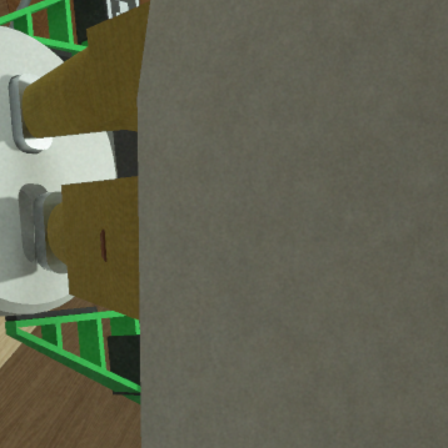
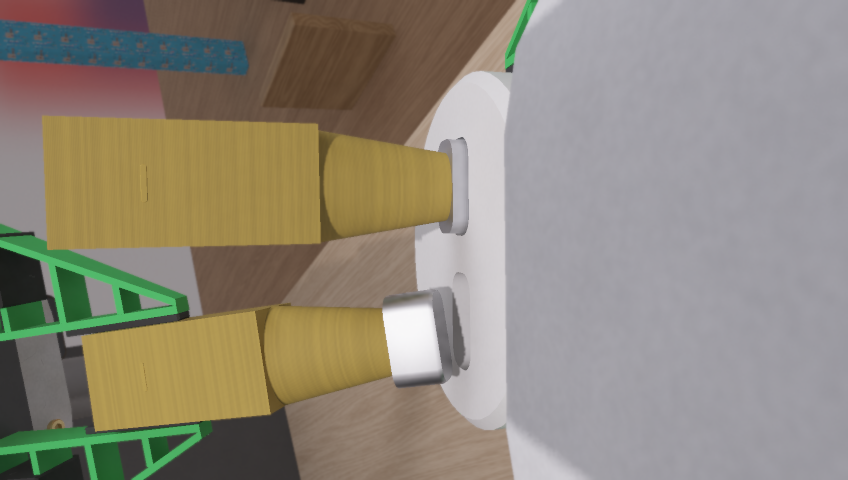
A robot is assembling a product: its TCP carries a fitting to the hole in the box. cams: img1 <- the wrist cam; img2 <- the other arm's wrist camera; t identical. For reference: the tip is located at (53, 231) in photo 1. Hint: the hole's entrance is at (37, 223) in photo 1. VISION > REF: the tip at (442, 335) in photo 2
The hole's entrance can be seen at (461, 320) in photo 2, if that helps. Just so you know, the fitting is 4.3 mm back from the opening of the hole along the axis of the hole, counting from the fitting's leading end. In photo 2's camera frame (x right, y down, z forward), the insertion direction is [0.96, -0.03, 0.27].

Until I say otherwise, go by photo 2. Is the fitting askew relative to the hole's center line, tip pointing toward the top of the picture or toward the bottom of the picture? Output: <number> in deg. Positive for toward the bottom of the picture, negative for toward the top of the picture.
-3
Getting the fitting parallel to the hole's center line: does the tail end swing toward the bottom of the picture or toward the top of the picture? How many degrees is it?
Up, 3°
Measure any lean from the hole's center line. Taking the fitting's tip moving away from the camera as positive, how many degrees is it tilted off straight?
-30°
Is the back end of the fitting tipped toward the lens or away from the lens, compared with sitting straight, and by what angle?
Away from the lens, 30°
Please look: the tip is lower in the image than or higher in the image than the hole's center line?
Lower
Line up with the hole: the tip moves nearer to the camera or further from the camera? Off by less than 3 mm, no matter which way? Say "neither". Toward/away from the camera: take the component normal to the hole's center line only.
neither
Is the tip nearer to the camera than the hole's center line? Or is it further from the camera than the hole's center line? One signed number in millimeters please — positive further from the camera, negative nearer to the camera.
-0.7
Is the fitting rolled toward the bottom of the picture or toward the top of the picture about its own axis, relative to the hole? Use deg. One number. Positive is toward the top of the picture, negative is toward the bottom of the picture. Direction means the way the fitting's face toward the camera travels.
3
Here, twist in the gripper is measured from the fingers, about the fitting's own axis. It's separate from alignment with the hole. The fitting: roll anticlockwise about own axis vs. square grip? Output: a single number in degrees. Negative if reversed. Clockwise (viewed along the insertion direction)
3
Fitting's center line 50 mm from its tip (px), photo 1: (131, 239)
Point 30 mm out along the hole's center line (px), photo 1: (133, 203)
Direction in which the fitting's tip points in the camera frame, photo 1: [-0.26, -0.03, 0.97]
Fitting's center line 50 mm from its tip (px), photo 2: (223, 362)
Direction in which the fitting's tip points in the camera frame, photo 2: [0.96, -0.15, -0.24]
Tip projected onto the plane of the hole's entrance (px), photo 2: (463, 333)
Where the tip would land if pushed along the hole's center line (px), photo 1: (41, 233)
